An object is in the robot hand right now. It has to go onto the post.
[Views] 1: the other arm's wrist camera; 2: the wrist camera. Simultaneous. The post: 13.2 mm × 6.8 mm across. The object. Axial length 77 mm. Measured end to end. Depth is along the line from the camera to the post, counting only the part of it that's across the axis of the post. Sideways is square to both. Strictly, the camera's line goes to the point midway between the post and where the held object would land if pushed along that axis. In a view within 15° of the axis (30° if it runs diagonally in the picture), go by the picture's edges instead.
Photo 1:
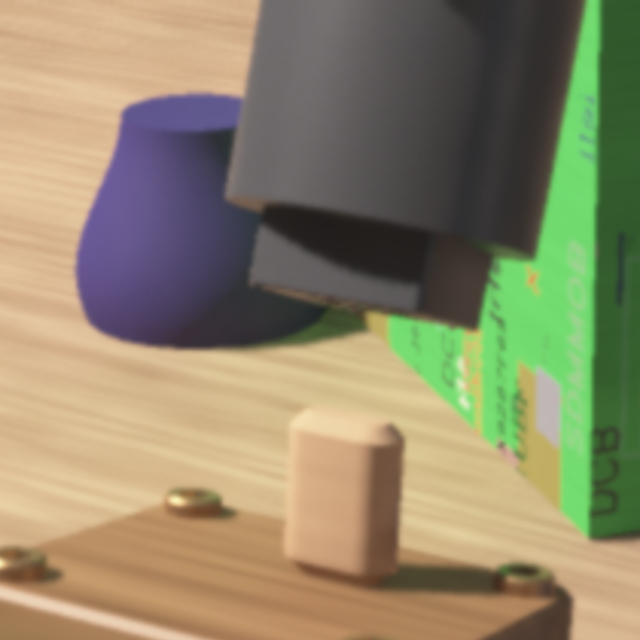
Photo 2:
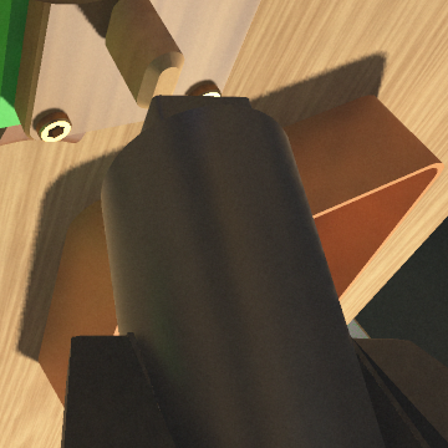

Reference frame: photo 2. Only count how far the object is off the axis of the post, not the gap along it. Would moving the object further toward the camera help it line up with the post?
No
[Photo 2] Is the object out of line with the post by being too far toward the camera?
Yes
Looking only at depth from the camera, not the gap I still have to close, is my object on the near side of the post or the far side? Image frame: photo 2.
It's on the near side.
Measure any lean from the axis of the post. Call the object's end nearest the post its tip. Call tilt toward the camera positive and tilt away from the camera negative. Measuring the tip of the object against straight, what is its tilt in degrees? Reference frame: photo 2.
-8°
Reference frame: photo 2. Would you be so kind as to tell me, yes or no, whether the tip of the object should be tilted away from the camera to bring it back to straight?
No
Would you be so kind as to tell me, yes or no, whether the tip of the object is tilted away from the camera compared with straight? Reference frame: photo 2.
Yes
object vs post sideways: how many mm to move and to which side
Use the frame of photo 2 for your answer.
1.4 mm, right
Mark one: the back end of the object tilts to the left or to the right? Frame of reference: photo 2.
left
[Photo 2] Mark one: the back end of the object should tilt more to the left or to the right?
right
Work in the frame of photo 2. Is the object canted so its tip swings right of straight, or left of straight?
Right
